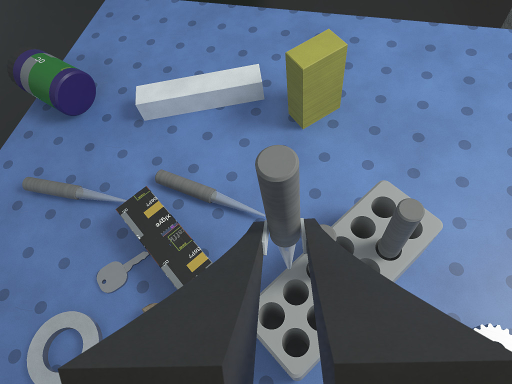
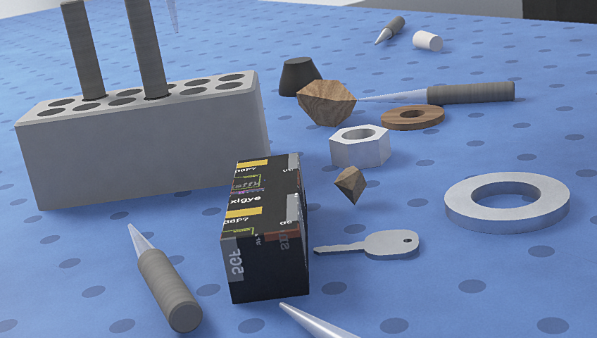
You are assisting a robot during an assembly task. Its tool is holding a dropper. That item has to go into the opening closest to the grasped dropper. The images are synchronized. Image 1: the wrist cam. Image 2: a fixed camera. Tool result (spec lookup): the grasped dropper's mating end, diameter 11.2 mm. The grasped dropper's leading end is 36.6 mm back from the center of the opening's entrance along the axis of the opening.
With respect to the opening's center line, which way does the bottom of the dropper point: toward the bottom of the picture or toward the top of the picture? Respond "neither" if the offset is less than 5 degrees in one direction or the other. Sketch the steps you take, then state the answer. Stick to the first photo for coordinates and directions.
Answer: Bottom at (289, 267)
50 mm back along its center line: (285, 235)
If it were straight, that would be at (285, 235)
The difference has a component of 0.0 px toward the bottom of the picture
At about 2.02 px/mm, that's 0.0 / 2.02 = 0.0 mm
Its tail end leans asin(0.0 / 50) = 0° that way
Answer: neither
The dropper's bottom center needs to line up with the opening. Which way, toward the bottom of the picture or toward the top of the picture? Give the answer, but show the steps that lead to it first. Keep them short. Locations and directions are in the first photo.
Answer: Bottom at (289, 267), opening at (295, 292)
Gap along the axis ≈ 36.6 mm
Pushed straight in, it lands at (291, 283)
Its miss has a component of 8.5 px toward the top of the picture
Scale that way ≈ 1.52 px/mm
Offset = 8.5 / 1.52 = 5.6 mm
Answer: Down
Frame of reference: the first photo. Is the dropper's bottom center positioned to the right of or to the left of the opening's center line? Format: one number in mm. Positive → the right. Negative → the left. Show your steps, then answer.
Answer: Bottom at (289, 267), opening at (295, 292)
Gap along the axis ≈ 36.6 mm
Pushed straight in, it lands at (291, 283)
Its miss has a component of 4.3 px to the left
Scale that way ≈ 1.53 px/mm
Offset = 4.3 / 1.53 = 2.8 mm
Answer: -2.8
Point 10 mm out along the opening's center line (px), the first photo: (295, 288)
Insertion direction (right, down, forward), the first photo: [0.12, 0.47, 0.88]
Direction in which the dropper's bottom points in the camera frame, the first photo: [0.12, 0.47, 0.88]
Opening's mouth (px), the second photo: (193, 91)
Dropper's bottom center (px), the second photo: (177, 32)
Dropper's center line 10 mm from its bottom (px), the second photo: (173, 15)
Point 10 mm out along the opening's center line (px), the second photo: (190, 74)
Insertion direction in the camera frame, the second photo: [0.15, 0.93, 0.34]
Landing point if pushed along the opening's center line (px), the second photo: (189, 93)
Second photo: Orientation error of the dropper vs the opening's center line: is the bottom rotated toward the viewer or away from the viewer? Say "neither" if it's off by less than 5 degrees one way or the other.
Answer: neither
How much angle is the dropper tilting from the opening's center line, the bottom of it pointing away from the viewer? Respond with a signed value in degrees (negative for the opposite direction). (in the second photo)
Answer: 0
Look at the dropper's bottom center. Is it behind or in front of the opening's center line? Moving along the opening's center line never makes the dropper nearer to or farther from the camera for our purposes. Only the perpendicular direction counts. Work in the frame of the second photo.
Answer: In front
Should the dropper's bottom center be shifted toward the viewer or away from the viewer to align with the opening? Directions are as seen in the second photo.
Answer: Away
